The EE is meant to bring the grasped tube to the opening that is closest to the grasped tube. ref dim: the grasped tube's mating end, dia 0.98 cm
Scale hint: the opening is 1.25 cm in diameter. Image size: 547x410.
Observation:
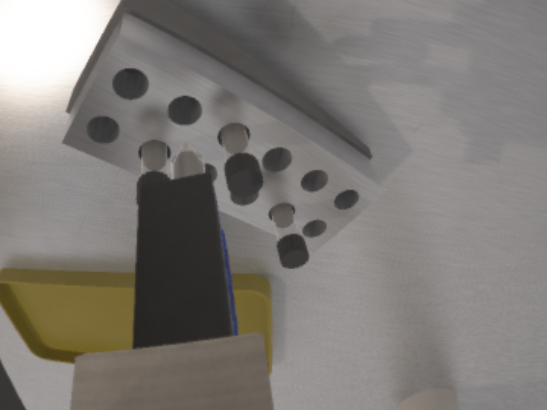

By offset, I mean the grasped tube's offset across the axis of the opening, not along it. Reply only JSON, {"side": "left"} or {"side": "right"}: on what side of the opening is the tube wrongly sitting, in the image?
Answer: {"side": "left"}
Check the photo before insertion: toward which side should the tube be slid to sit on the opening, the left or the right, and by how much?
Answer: The right, 0.8 mm
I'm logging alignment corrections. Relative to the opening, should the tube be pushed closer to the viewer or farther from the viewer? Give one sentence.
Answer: It should be pushed farther from the viewer.
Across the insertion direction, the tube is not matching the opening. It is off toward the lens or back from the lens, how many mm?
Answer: Toward the lens, 1.3 mm.
